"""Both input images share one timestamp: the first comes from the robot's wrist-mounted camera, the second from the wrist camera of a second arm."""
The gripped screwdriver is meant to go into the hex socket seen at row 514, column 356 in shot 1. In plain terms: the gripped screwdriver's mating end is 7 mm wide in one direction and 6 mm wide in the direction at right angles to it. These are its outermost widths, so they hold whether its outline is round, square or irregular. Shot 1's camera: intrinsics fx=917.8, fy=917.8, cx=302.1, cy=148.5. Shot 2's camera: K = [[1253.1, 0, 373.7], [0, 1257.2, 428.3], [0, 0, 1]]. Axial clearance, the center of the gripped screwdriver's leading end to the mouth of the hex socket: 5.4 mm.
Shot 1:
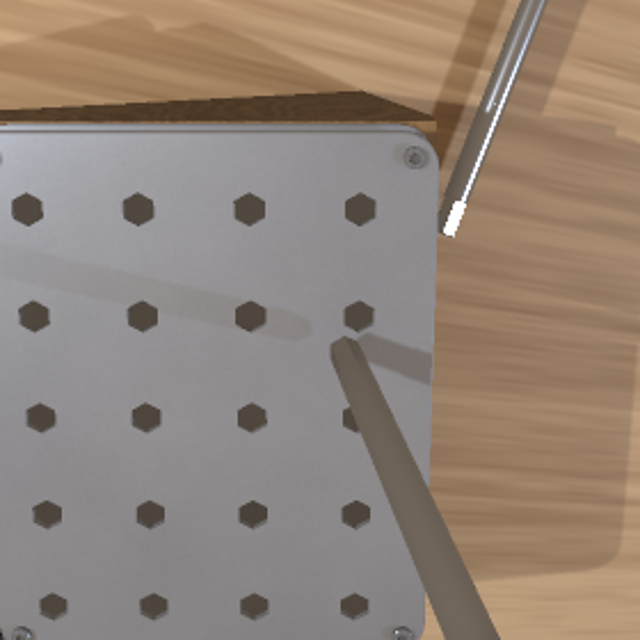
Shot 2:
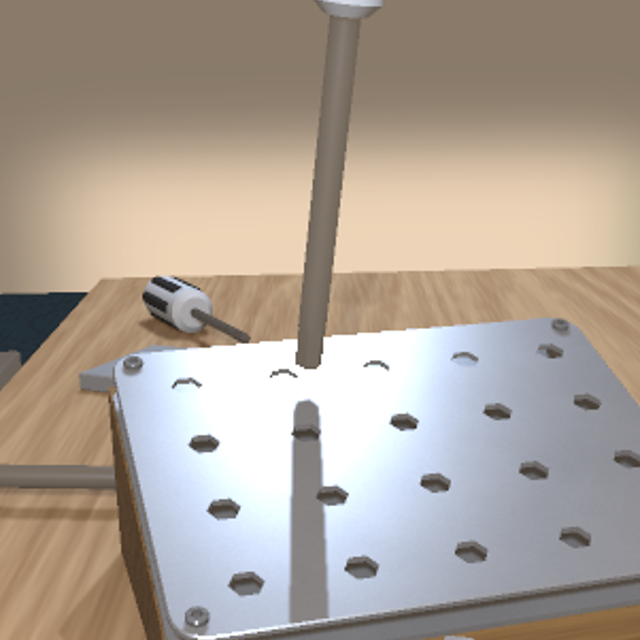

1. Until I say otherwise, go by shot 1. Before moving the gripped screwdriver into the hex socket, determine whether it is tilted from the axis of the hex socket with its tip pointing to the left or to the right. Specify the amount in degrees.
10 degrees left
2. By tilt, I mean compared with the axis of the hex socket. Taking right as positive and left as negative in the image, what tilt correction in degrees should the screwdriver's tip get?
10°
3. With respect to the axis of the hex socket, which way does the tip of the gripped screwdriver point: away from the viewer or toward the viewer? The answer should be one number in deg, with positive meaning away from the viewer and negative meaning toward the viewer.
-7
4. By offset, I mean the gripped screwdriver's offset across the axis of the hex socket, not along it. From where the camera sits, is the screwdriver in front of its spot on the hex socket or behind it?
in front
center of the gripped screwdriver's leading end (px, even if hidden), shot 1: [343, 348]
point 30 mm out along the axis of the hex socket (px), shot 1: [364, 604]
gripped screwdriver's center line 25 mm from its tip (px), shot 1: [372, 414]
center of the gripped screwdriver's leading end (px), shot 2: [308, 364]
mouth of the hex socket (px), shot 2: [465, 359]
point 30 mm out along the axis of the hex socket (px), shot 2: [480, 259]
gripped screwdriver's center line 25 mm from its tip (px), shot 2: [318, 269]
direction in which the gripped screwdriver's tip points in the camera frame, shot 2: [-0.12, 0.90, 0.41]
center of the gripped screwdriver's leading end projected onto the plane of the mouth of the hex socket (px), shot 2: [306, 382]
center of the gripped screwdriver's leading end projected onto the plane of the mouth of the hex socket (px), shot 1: [342, 338]
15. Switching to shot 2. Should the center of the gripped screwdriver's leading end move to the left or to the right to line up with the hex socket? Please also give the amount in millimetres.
40.1 mm right
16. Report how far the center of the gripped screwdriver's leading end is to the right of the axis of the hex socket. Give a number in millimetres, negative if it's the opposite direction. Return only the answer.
-40.1
